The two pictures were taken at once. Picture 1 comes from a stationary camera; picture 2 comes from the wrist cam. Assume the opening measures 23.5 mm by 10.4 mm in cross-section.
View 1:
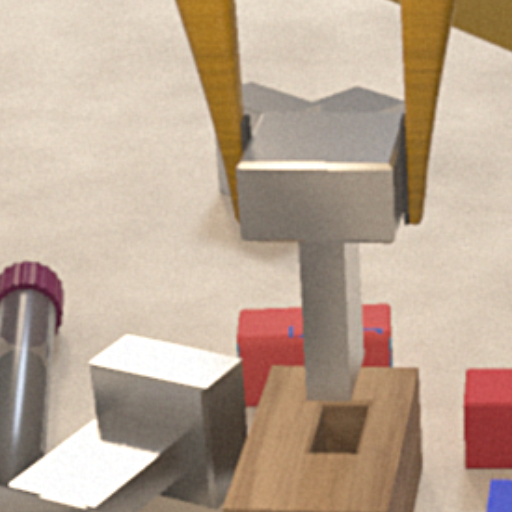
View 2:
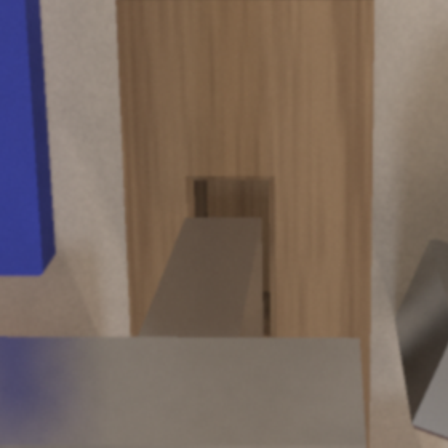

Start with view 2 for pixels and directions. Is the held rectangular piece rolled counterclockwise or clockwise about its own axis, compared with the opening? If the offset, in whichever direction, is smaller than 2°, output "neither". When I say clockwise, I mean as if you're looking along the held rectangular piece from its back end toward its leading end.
neither
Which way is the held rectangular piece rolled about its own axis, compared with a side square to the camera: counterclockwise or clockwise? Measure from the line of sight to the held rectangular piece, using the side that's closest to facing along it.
Counterclockwise
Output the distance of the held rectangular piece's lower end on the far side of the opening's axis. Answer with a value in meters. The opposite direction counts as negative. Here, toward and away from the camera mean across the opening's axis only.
0.000
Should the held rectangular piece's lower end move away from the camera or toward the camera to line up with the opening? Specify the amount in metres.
0.000 m
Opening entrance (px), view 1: [339, 425]
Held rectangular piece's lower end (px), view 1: [335, 377]
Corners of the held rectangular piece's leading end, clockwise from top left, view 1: [321, 354], [363, 355], [351, 401], [306, 400]
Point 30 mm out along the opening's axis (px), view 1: [332, 302]
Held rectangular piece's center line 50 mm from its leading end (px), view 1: [325, 163]
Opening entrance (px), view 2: [232, 262]
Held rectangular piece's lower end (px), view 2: [225, 300]
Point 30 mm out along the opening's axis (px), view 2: [207, 373]
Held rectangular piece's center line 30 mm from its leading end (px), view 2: [193, 438]
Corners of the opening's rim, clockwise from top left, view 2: [192, 182], [268, 182], [270, 339], [197, 339]
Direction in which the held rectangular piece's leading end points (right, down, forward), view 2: [0.01, -0.21, 0.98]
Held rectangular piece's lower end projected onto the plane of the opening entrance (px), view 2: [233, 262]
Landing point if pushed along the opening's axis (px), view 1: [338, 425]
